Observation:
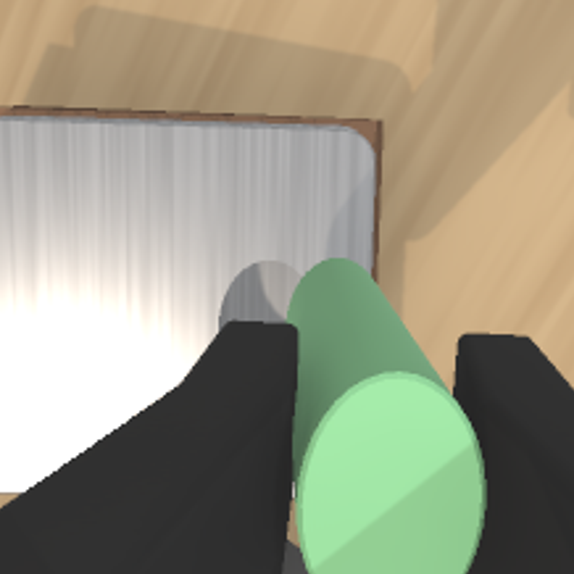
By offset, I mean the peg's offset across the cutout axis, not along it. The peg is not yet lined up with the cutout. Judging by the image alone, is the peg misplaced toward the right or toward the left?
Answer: Toward the right
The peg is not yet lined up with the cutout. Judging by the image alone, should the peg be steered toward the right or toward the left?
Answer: Toward the left
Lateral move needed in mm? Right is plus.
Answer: -12.5 mm
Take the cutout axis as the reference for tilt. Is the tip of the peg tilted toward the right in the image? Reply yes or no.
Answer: no
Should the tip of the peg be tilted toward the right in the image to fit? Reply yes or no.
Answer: yes
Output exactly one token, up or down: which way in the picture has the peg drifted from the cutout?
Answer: up
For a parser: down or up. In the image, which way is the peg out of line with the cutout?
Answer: up
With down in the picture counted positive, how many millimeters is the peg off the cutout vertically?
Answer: -5.1 mm
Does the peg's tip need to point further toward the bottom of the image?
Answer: No
